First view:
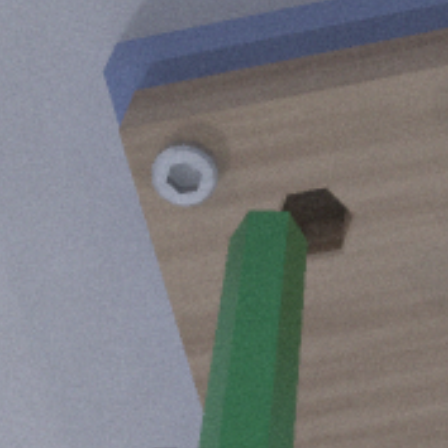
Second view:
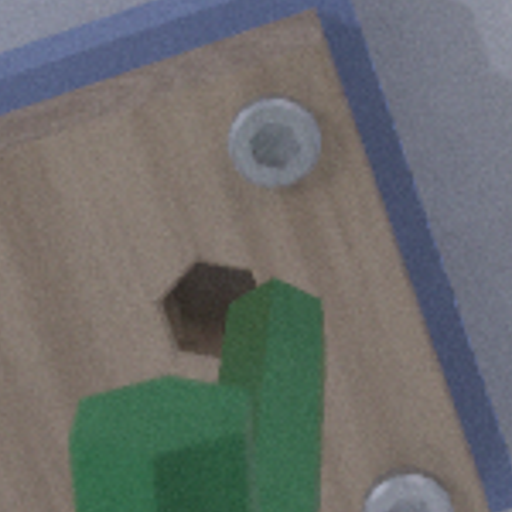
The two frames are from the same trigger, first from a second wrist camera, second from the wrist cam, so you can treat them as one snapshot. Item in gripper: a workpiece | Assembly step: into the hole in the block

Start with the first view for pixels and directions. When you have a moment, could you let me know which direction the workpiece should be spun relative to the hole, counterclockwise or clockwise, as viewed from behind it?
Counterclockwise
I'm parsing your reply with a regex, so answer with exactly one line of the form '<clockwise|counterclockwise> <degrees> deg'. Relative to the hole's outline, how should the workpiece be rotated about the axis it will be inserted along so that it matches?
counterclockwise 15.0 deg
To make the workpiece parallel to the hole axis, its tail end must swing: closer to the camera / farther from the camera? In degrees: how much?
3.5° closer
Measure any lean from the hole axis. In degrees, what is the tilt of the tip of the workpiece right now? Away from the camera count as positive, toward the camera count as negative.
-3.5°
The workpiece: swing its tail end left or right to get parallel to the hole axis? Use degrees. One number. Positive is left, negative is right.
1.6
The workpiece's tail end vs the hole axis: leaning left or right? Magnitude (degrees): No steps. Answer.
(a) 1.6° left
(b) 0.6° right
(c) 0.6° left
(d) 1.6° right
d
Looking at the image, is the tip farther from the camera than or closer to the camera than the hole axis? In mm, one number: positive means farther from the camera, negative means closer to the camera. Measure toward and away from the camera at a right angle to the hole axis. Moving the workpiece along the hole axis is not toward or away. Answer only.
-4
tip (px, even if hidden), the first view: (268, 238)
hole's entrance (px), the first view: (314, 223)
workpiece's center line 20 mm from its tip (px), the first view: (256, 352)
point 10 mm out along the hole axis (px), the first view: (309, 266)
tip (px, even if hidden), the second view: (277, 325)
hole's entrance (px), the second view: (215, 313)
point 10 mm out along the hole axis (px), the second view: (215, 363)
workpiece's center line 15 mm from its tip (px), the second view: (269, 417)
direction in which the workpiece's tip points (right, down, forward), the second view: [0.05, -0.24, 0.97]
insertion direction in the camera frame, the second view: [-0.01, -0.22, 0.98]
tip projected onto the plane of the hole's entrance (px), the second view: (272, 260)
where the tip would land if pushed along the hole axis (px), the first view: (278, 181)
